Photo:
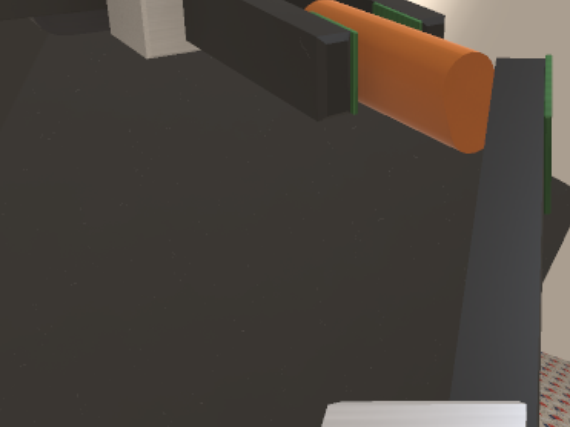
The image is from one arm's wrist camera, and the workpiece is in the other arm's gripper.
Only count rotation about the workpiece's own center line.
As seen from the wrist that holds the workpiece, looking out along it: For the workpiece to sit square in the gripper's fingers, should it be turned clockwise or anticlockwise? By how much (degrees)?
Anticlockwise, 15°

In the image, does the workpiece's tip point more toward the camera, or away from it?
Toward

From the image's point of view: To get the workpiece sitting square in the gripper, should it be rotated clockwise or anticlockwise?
Clockwise

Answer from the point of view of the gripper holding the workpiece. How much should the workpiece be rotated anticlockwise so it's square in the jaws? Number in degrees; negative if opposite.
15

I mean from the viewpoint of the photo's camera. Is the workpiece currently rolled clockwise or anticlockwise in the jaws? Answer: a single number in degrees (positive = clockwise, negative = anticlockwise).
-15
